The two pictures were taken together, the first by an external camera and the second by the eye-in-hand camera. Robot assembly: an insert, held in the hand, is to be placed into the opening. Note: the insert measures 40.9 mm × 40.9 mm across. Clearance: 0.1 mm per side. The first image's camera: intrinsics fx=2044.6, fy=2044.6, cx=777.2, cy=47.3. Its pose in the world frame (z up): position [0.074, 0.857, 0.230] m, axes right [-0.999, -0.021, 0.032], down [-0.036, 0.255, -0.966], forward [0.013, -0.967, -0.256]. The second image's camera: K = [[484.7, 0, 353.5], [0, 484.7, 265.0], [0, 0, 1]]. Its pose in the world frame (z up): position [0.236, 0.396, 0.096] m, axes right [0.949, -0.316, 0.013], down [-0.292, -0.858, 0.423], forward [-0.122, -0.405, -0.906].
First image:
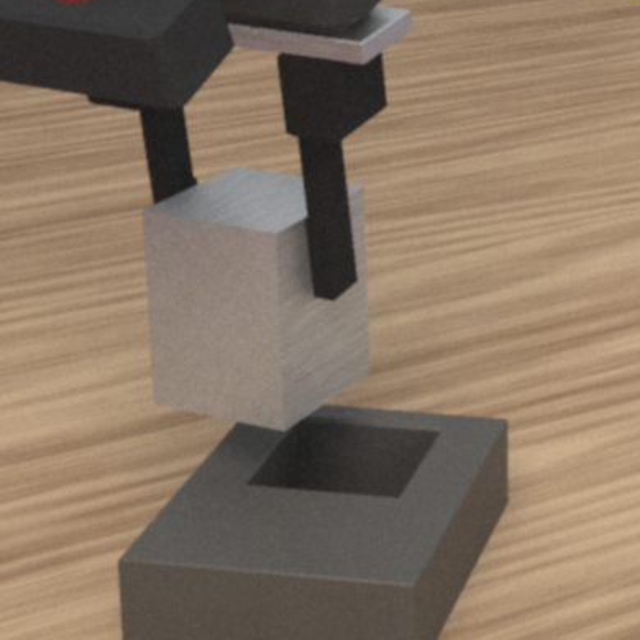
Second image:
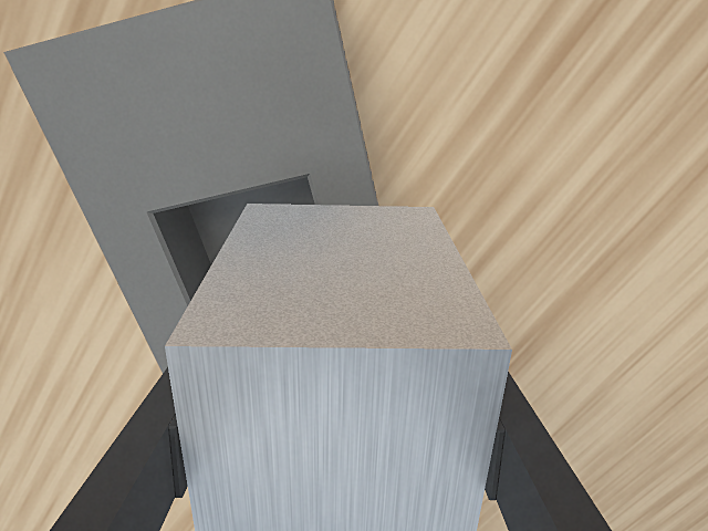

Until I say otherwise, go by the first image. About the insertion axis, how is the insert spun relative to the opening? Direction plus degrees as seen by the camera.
CW 15°
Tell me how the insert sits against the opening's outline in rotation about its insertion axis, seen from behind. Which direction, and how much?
Clockwise, 15 degrees
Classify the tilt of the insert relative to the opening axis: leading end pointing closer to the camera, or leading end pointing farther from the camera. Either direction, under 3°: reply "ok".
ok
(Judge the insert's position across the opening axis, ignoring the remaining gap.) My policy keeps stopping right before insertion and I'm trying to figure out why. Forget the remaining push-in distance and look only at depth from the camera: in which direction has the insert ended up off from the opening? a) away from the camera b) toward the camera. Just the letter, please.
a
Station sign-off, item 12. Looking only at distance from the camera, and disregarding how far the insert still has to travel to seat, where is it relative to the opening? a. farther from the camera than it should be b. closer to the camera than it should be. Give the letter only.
a
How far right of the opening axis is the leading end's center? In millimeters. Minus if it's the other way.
-21.0
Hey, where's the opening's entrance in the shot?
(345, 454)
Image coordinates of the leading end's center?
(263, 387)
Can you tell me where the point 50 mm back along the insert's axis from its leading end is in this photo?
(256, 213)
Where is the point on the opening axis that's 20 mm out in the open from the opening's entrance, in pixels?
(343, 386)
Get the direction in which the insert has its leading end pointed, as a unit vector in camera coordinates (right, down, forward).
[-0.02, 0.97, 0.25]
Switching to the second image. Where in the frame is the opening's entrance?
(253, 268)
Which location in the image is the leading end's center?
(339, 288)
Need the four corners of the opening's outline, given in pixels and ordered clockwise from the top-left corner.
(151, 214), (307, 178), (345, 316), (208, 345)
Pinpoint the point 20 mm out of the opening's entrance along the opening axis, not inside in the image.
(238, 305)
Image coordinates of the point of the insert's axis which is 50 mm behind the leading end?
(338, 449)
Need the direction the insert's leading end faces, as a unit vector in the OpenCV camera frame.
[-0.02, -0.42, 0.91]
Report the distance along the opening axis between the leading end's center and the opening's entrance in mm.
16.4 mm
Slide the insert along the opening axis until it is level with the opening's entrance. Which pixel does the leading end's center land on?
(340, 259)
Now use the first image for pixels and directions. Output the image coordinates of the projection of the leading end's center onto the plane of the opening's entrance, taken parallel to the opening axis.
(265, 443)
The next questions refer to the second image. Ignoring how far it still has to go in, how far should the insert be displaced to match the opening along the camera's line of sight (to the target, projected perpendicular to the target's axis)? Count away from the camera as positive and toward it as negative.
+8.1 mm
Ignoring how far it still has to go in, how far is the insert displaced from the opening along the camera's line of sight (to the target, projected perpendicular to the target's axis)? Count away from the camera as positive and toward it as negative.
-8.1 mm
